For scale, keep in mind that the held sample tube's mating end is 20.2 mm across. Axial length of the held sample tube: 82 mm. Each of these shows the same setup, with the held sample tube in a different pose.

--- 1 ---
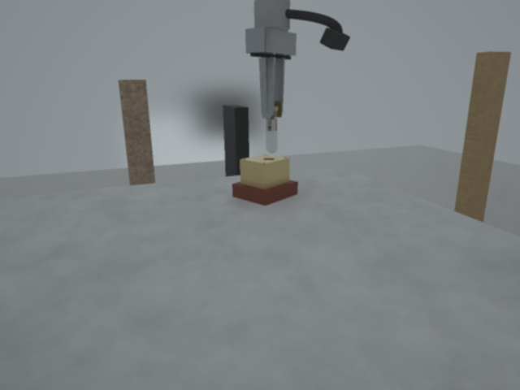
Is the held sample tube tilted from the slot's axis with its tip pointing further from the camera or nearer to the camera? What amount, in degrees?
1° nearer
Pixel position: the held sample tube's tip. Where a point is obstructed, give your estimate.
(271, 153)
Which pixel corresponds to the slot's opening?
(269, 159)
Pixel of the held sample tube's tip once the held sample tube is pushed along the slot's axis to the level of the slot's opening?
(271, 159)

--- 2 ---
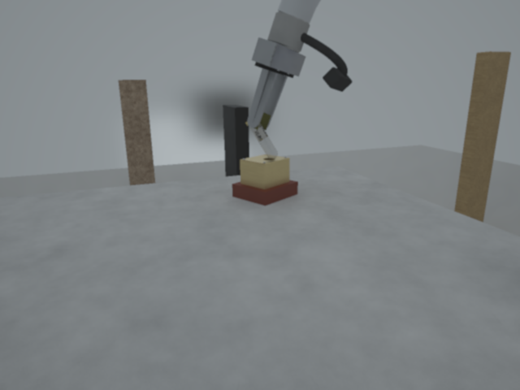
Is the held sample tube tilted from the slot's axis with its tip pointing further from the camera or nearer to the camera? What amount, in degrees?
5° nearer
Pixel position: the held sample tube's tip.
(275, 158)
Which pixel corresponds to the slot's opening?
(269, 159)
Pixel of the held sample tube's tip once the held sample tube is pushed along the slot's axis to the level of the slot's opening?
(275, 159)

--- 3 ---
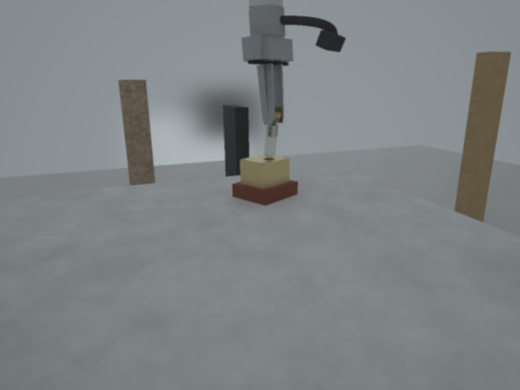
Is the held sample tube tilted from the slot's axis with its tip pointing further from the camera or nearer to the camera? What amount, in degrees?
3° further
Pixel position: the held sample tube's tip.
(269, 158)
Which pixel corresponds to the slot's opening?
(269, 159)
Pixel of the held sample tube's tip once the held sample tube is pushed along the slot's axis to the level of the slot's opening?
(269, 159)

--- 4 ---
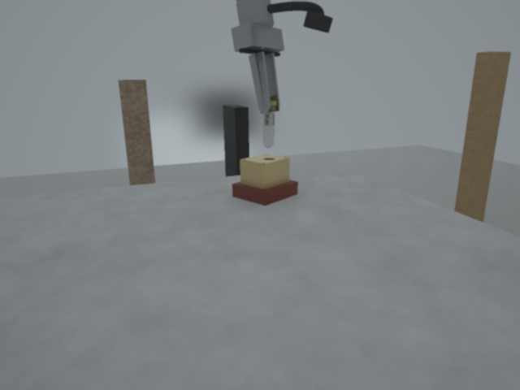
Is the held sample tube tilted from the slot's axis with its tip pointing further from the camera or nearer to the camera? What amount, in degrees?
3° nearer
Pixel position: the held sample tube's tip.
(268, 147)
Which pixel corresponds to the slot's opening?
(269, 159)
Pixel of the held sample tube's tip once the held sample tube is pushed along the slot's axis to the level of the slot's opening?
(268, 158)

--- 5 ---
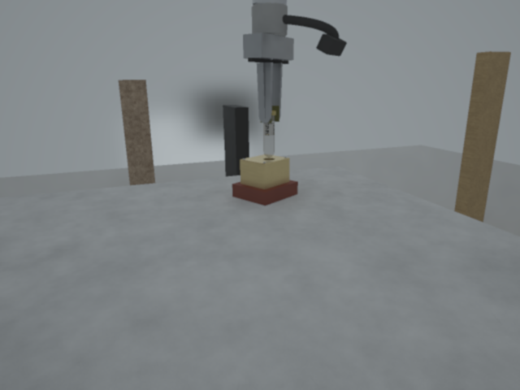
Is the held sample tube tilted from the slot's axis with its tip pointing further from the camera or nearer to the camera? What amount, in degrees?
0°
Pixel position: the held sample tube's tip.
(269, 157)
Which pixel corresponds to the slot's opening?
(269, 159)
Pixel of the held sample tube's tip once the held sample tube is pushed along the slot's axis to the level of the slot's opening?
(269, 159)

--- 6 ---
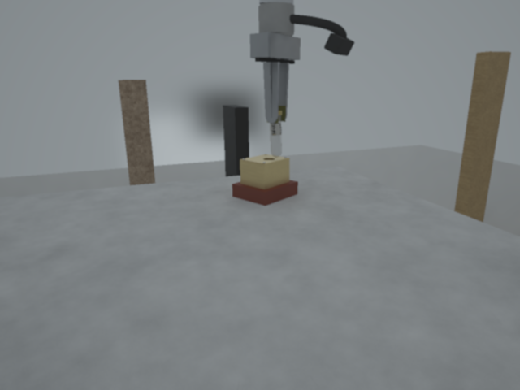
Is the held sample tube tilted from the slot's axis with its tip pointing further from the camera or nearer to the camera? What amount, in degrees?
0°
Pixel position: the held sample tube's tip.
(276, 157)
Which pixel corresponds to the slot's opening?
(269, 159)
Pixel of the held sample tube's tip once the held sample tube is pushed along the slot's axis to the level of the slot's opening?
(276, 159)

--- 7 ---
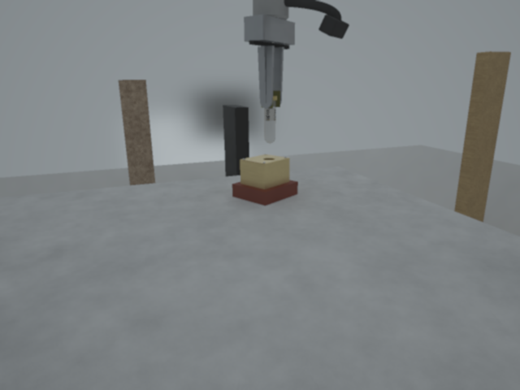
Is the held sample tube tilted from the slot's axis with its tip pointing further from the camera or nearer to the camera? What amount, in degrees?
1° nearer
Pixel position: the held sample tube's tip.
(269, 143)
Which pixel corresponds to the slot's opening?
(269, 159)
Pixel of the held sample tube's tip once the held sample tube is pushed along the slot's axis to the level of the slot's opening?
(269, 159)

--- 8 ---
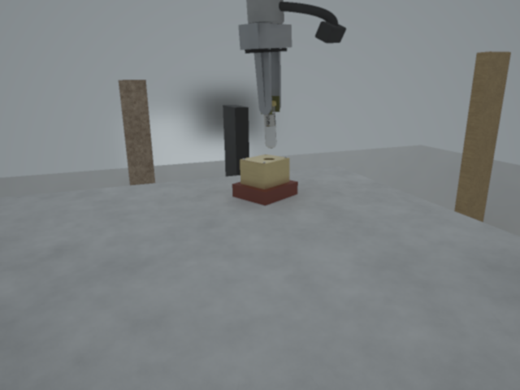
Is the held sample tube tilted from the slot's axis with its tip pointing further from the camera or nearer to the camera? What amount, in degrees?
4° further
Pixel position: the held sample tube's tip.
(271, 148)
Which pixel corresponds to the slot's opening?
(269, 159)
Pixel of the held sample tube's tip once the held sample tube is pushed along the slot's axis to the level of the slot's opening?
(271, 159)
